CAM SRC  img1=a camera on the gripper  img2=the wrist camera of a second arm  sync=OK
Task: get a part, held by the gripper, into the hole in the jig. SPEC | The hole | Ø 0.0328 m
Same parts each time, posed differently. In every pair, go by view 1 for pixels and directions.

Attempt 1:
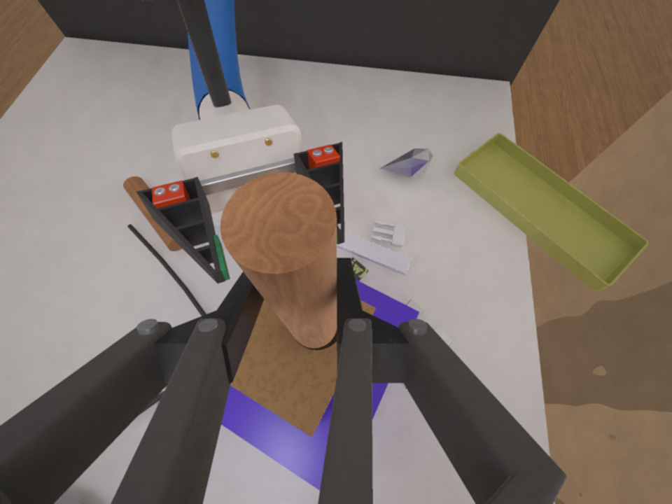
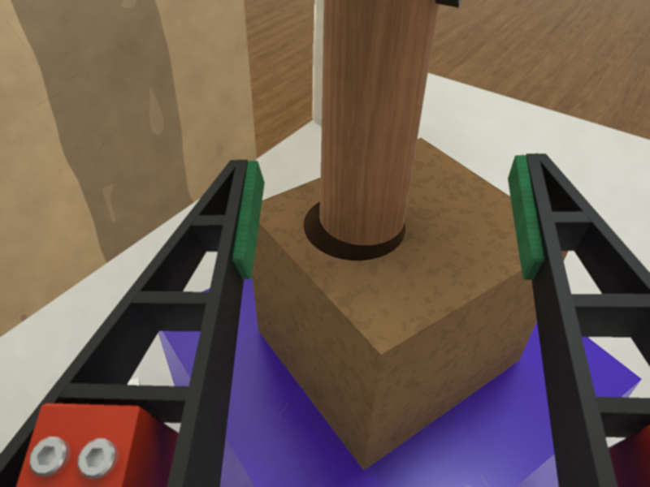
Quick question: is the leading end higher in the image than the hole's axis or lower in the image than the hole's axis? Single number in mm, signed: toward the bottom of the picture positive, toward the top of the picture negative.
2
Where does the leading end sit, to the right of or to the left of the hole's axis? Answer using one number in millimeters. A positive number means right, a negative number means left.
-2

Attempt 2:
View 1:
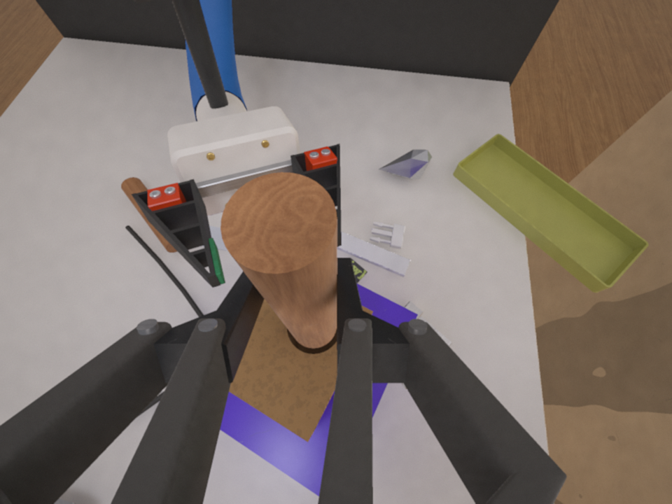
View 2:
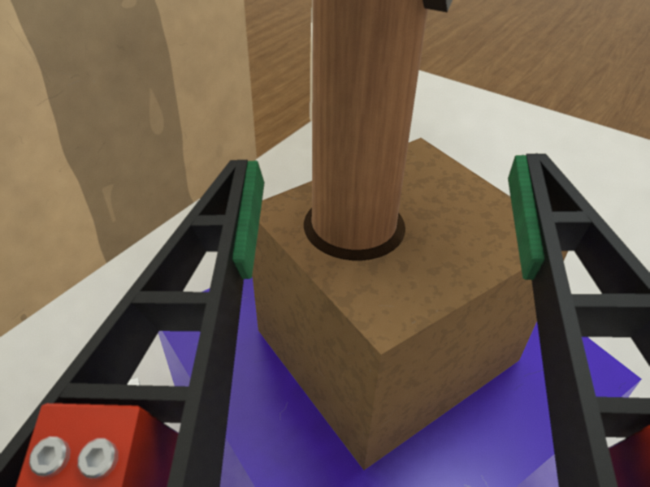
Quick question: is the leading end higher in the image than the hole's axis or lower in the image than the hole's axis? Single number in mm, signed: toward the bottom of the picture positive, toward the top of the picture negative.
0
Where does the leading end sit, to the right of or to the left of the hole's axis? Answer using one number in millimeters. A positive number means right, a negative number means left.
0
